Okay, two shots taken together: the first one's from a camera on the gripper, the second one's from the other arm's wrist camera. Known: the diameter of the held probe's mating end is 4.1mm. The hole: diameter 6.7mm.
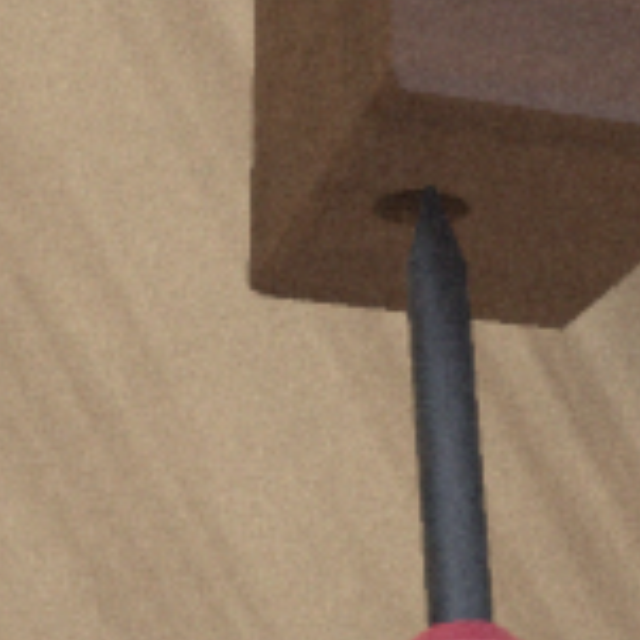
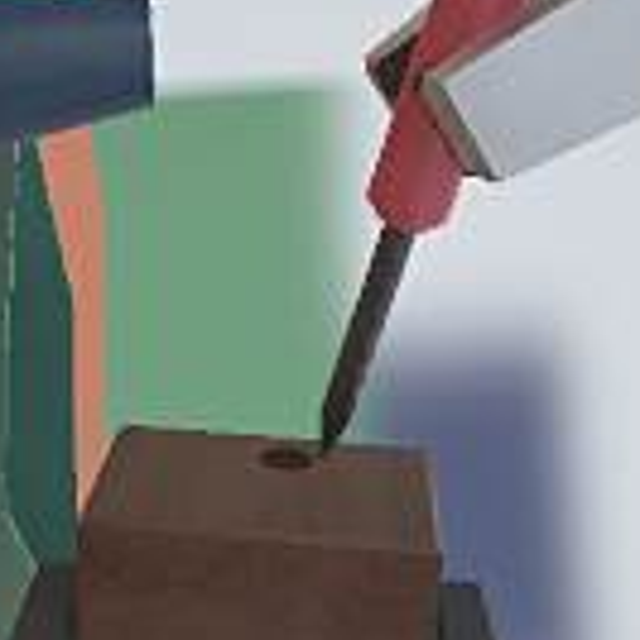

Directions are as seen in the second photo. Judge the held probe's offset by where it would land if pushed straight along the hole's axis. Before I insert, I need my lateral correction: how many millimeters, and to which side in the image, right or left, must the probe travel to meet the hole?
4.3 mm, left
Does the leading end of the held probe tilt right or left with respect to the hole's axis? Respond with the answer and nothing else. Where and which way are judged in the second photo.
left
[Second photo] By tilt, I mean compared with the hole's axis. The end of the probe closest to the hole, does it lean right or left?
It leans left.
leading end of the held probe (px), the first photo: (430, 187)
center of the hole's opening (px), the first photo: (420, 208)
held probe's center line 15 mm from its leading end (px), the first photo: (444, 392)
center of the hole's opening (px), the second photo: (286, 458)
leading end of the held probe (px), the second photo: (321, 458)
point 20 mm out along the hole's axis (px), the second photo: (297, 307)
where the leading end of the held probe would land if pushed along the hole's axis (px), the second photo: (320, 459)
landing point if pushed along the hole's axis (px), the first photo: (430, 184)
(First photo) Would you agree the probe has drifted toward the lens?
Yes
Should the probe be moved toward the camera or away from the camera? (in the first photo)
away from the camera
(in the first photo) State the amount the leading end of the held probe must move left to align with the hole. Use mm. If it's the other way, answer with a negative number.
0.6
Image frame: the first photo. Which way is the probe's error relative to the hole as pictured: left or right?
Right
